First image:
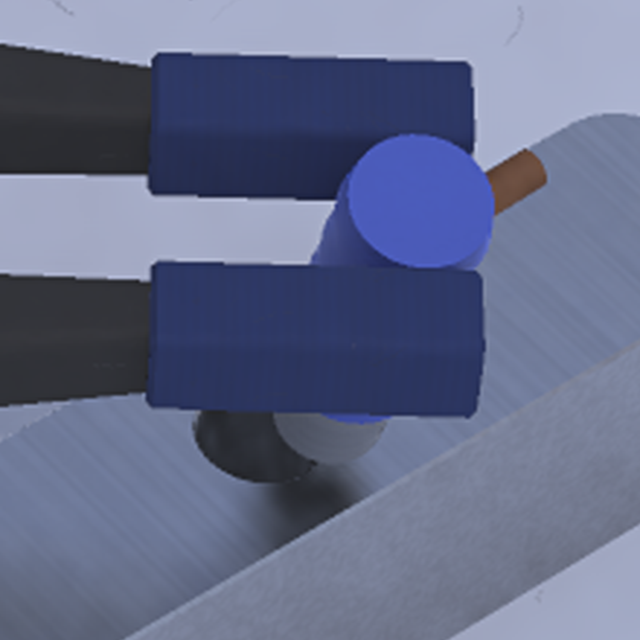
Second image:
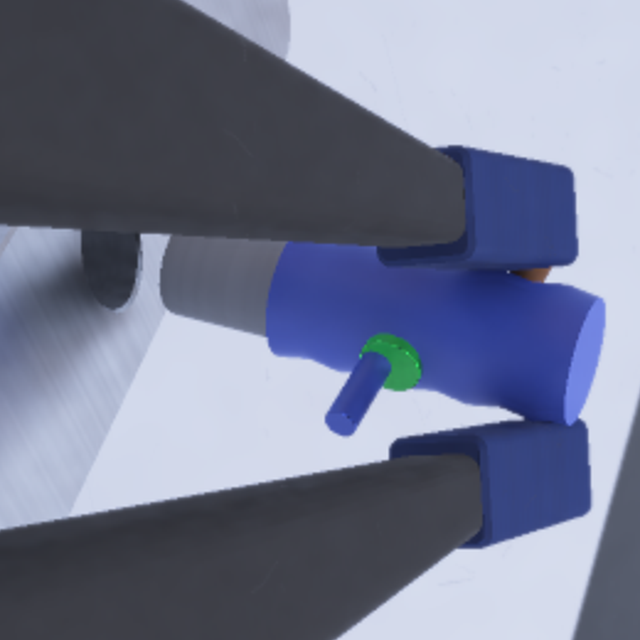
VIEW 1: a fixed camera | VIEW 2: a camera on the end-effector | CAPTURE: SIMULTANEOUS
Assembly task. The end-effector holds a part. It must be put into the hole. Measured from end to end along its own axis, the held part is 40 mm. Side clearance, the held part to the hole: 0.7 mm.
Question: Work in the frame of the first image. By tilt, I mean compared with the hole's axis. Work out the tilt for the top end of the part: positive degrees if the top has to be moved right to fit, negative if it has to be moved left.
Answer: -5°
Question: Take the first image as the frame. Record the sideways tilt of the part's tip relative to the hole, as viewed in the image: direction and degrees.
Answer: Left, 5°
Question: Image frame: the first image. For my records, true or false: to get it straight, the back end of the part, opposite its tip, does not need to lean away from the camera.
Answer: False
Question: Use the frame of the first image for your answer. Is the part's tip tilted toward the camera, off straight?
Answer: No.
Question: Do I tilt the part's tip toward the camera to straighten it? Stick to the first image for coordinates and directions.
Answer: Yes.
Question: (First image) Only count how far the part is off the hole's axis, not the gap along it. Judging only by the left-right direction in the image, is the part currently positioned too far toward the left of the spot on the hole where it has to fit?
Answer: No
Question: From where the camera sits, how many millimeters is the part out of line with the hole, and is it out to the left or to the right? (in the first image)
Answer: 5 mm, to the right
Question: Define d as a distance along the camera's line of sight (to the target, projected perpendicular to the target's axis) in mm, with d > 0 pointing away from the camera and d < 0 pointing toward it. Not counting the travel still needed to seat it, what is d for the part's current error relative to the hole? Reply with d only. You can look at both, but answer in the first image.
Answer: -1
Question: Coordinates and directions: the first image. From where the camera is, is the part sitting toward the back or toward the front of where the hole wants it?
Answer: front
